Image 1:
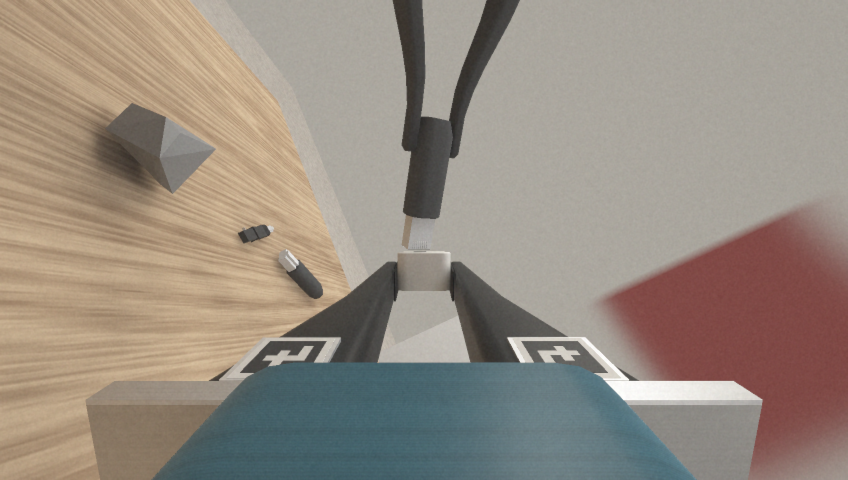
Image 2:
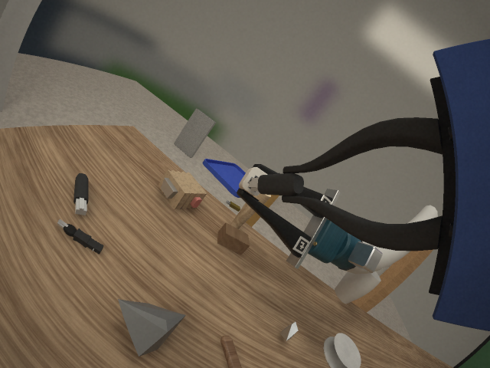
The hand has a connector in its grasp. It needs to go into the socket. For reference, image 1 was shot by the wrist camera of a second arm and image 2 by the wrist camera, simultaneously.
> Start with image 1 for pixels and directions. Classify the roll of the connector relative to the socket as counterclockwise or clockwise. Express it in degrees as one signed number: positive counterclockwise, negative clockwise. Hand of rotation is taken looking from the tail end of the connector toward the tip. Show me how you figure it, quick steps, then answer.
Across its tip, its midline runs from (404, 247) to (426, 247)
Matched to the socket, that would run from (403, 245) to (428, 249)
So it's rolled about 30° counterclockwise
Answer: 30
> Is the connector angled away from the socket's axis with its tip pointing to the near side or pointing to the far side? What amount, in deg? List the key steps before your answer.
If it were straight, the connector would be seen about 90° from end-on
It's seen about 74° from end-on
Its tail end leans 90 - 74 = 16° to the near side, so its tip points to the far side
Answer: 16° to the far side
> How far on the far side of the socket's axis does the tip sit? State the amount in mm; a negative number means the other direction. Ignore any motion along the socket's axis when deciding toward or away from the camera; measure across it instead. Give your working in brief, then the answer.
Image 1: tip at (415, 247), socket at (419, 252)
Image 2: tip at (254, 184), socket at (255, 183)
Let g be the gap along the axis, d the offset away from image 1's camera, and s the offset to the right in image 1
s ≈ -1.8 mm
In image 1 it looks 2.1 mm out along the axis: 1.0 g + 0.02 d = 2.1
In image 2 it looks -1.3 mm out along the axis: 0.27 g - 0.77 d + 0.57 s = -1.3
Solving: g = 2.1 mm, d = 1.1 mm
Answer: 1.1
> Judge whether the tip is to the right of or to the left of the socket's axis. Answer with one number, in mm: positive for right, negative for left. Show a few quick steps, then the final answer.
Tip at (415, 247), socket at (419, 252)
Gap along the axis ≈ 2.1 mm
Pushed straight in, it lands at (415, 252)
Its miss has a component of 3.9 px left
Scale that way ≈ 2.2 px/mm
Offset = 3.9 / 2.2 = 1.8 mm
Answer: -1.8
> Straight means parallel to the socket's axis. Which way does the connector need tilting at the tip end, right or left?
Right
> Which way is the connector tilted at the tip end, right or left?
Left
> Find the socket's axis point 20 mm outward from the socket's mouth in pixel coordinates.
(419, 208)
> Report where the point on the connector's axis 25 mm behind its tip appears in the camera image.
(424, 193)
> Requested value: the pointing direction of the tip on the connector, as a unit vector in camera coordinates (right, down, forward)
[-0.15, 0.96, 0.24]
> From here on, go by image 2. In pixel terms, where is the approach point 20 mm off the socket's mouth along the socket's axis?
(262, 183)
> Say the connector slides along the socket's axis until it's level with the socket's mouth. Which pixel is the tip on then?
(253, 184)
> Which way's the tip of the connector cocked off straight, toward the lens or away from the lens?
Toward
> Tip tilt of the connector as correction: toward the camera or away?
As correction, the tip should be tilted 18° away from the camera.
